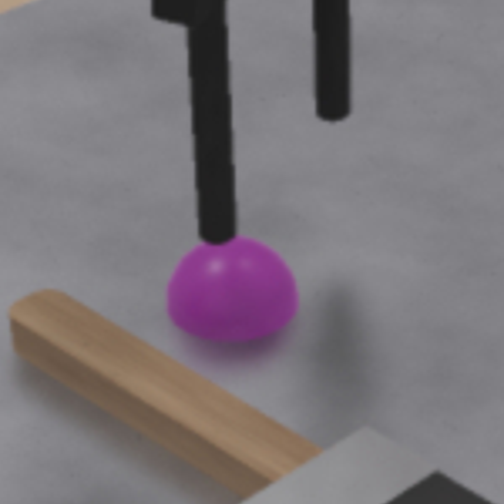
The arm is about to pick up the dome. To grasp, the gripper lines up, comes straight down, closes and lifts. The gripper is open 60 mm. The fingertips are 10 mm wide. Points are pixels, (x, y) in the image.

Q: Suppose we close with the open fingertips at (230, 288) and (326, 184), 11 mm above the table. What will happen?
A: A finger hits the dome on the way in.
